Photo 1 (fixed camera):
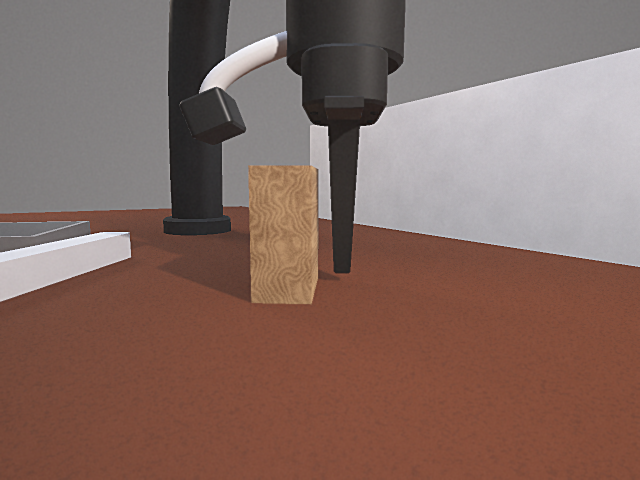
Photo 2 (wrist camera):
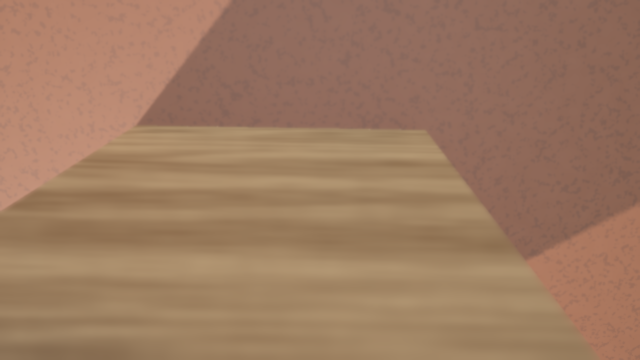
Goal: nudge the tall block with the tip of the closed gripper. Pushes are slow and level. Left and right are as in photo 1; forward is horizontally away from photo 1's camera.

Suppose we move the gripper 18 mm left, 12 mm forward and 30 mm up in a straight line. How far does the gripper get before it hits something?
About 19 mm
